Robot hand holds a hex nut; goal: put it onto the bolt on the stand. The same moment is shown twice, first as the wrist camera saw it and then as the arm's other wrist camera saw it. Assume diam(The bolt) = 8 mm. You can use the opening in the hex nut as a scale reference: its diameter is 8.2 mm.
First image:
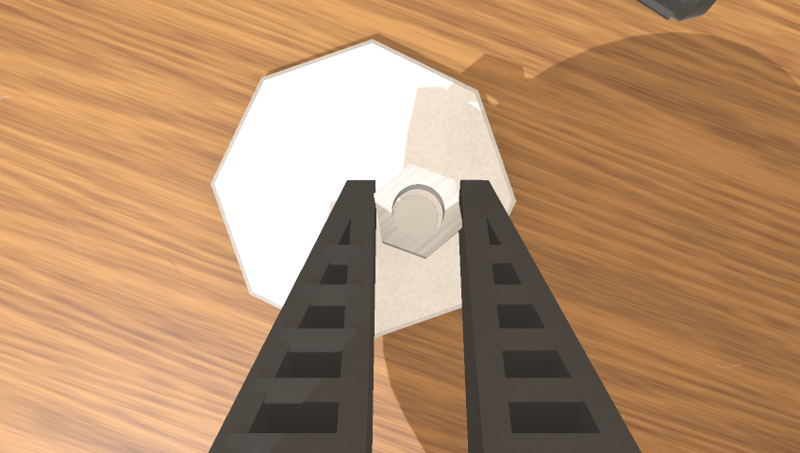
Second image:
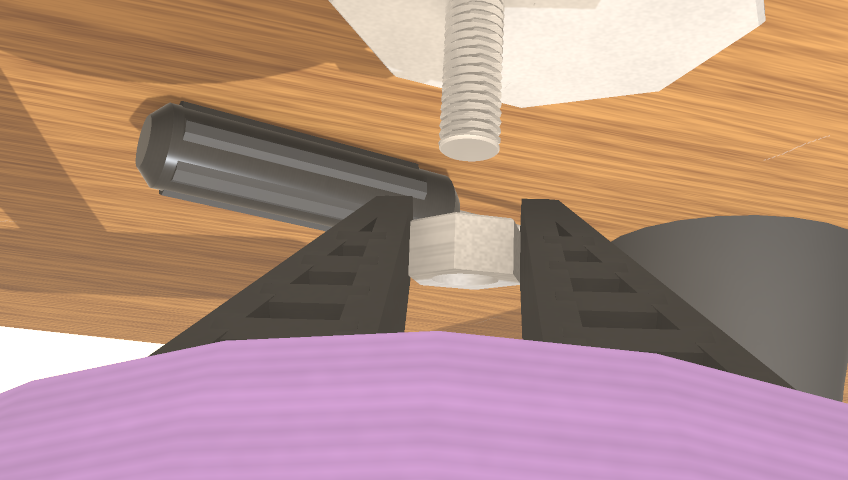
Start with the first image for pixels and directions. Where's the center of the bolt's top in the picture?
[415, 217]

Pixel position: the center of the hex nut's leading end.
[417, 214]

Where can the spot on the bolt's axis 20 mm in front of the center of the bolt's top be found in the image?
[419, 219]

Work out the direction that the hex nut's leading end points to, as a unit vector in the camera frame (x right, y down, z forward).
[0.00, 0.08, 1.00]

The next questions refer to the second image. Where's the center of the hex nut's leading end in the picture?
[466, 225]

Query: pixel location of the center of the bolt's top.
[469, 150]

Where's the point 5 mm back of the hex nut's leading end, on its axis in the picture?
[465, 265]

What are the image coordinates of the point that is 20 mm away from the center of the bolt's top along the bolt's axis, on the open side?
[462, 303]

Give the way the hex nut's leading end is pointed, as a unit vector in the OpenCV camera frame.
[0.03, -0.98, 0.21]

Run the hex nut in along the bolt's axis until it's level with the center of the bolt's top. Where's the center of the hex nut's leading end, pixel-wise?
[469, 152]

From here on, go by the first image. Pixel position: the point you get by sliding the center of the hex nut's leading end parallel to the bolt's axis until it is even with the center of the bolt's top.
[415, 213]

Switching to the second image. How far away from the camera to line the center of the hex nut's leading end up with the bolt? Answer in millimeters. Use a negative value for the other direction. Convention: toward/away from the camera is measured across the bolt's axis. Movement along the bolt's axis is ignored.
-0.6

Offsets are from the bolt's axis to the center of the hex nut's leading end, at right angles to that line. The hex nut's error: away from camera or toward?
Away from the camera.

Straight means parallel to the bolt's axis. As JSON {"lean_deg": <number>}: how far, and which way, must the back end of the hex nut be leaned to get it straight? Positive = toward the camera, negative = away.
{"lean_deg": 6}

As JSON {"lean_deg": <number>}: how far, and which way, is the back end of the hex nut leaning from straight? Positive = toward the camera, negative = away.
{"lean_deg": -6}

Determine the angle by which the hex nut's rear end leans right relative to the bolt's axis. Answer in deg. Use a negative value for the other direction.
1
